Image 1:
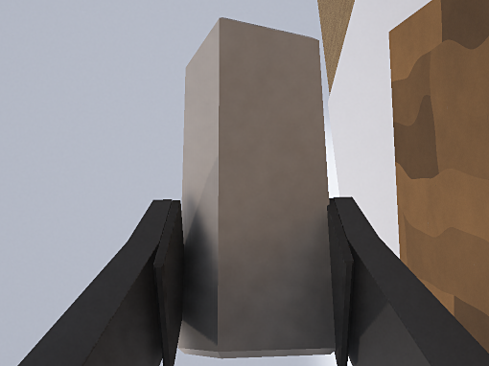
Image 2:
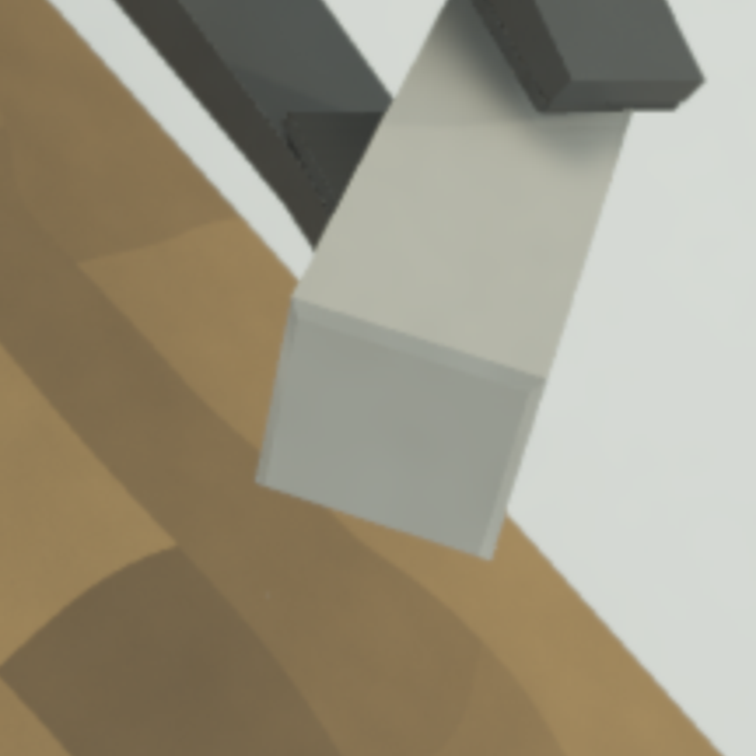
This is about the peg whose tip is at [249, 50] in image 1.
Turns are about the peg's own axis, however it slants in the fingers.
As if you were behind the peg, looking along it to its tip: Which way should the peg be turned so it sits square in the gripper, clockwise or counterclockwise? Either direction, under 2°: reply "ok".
Counterclockwise
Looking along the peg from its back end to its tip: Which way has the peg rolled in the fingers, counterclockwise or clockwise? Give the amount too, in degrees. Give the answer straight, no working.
Clockwise, 24.0°
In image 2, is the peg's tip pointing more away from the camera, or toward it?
Toward
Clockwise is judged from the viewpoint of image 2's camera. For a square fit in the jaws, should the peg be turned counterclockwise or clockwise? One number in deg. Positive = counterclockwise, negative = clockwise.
-24.0
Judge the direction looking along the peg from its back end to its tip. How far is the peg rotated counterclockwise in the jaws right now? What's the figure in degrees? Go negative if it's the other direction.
-24.0
